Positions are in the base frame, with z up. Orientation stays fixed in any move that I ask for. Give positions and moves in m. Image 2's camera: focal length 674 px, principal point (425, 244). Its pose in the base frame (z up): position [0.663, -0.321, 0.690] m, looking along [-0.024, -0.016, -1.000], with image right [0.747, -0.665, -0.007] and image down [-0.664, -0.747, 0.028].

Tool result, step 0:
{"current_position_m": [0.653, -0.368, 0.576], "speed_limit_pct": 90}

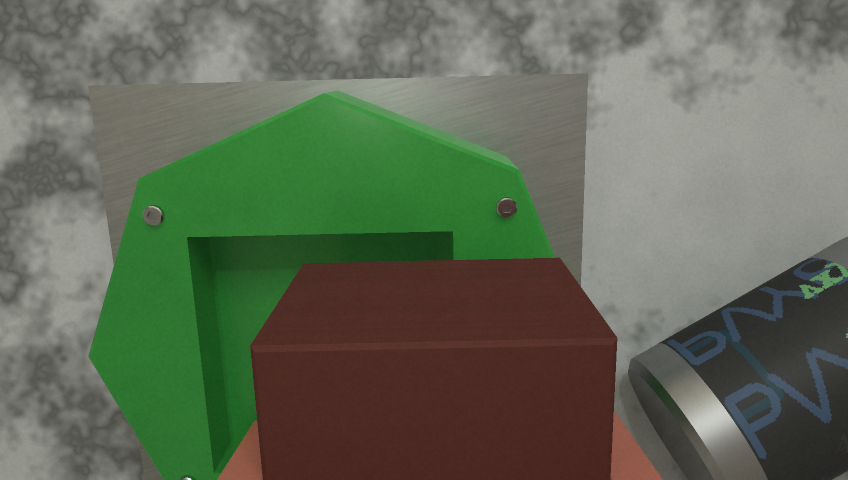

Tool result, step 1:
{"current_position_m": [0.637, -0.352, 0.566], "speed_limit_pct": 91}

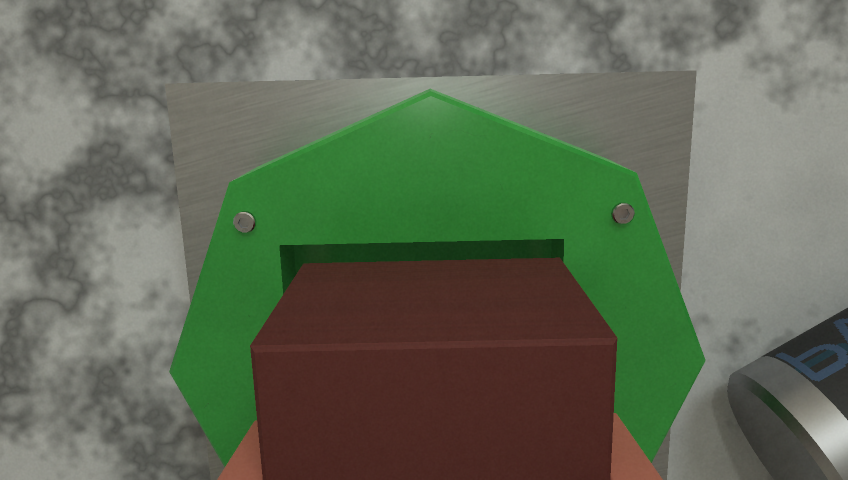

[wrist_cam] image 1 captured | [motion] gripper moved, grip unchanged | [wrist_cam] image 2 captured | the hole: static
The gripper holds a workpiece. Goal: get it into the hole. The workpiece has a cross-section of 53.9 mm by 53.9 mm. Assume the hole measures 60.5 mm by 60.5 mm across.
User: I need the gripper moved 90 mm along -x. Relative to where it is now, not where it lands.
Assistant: [-0.090, 0.000, 0.000]
